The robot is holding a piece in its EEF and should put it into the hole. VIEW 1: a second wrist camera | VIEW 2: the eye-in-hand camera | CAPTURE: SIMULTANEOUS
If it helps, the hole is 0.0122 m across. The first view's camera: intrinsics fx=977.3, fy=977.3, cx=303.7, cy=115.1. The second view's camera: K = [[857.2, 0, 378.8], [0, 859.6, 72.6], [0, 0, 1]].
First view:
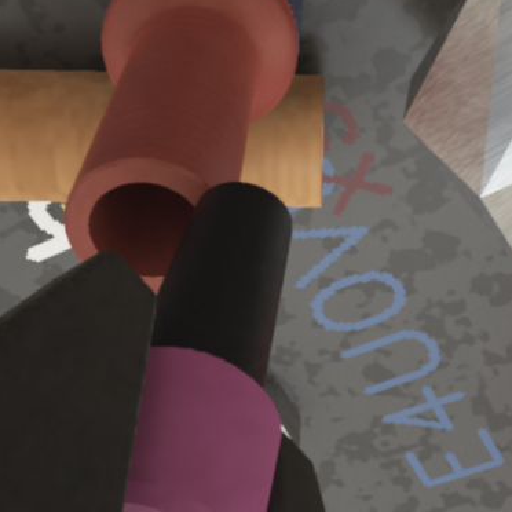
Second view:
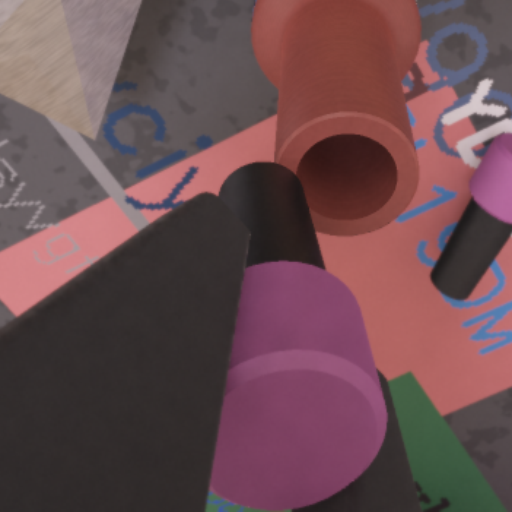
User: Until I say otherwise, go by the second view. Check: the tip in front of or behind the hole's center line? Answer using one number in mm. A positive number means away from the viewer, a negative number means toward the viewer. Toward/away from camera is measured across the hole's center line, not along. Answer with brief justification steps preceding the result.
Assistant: The second view: tip at [261, 200], hole at [346, 178]
The first view: tip at [243, 221], hole at [146, 231]
Let g be the gap along the axis, d the offset away from the second view's camera, and s the offset to the right in the second view
s ≈ -10.1 mm
In the second view it looks 1.8 mm out along the axis: 0.54 g + 0.84 d + 0.08 s = 1.8
In the first view it looks -3.5 mm out along the axis: 0.61 g - 0.76 d + 0.2 s = -3.5
Solving: g = 0.8 mm, d = 2.6 mm
So: 2.6
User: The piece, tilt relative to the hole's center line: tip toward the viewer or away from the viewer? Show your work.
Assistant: If it were straight, the piece would be seen about 34° from end-on
It's seen about 30° from end-on
Its back end leans 34 - 30 = 4° toward the viewer, so its tip points away from the viewer
So: Away
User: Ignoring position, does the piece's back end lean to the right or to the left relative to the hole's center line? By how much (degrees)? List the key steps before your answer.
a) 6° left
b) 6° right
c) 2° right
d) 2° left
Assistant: Tip at [261, 200]
30 mm back along its center line: [280, 373]
If it were straight, that would be at [243, 395]
The difference has a component of 37.1 px to the right
At about 11.54 px/mm, that's 37.1 / 11.54 = 3.2 mm
Its back end leans asin(3.2 / 30) = 6° that way, so its tip points to the left
So: b
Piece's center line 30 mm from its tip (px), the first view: [167, 470]
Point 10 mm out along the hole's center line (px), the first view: [128, 293]
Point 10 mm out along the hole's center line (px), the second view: [350, 228]
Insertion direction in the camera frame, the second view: [-0.07, -0.44, 0.90]
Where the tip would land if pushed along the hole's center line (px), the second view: [261, 196]
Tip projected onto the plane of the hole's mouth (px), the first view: [244, 217]
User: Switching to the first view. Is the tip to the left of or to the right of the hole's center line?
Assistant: Right
